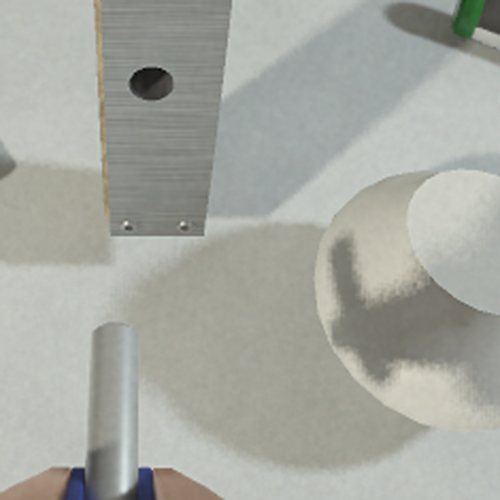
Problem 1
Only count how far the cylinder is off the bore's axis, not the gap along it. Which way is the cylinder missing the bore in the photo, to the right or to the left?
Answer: It's missing it to the left.
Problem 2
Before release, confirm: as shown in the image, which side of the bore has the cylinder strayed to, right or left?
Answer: Left
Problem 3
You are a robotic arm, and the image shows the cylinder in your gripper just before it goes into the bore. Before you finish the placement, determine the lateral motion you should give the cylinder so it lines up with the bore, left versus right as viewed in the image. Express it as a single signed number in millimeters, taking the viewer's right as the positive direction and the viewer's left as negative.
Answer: +6.6 mm
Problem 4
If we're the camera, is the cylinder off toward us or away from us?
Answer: toward us
